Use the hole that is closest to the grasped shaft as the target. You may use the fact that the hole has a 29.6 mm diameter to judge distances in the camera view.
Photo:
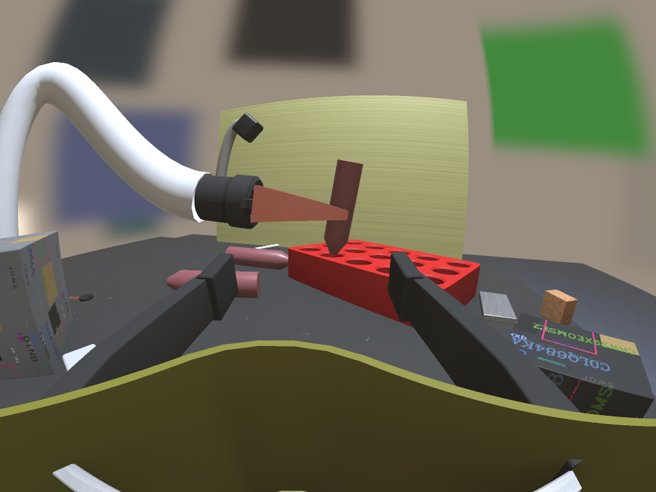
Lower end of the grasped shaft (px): [333, 252]
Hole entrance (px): [331, 254]
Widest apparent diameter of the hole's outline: 24 px
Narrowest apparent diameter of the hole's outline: 5 px
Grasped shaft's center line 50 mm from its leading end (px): [340, 212]
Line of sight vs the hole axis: 78 degrees
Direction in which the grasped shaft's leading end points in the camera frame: [-0.17, 0.93, 0.34]
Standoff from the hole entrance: 3.2 mm
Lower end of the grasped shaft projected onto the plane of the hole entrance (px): [333, 255]
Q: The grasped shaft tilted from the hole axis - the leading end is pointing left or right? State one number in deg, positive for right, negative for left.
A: -8
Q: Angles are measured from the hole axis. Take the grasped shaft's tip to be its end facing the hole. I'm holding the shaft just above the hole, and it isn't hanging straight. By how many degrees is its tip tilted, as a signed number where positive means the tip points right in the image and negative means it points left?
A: -8°
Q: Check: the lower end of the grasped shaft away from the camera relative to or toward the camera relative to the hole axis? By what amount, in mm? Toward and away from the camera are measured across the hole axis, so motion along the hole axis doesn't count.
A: Unclear from this view: probably between 24.0 mm toward and 0.0 mm. A closer look or another angle would help.
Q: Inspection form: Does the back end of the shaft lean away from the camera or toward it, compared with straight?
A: The back end leans 9° toward the camera.
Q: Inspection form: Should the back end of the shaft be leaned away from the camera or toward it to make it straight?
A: The back end should be leaned 9° away from the camera.
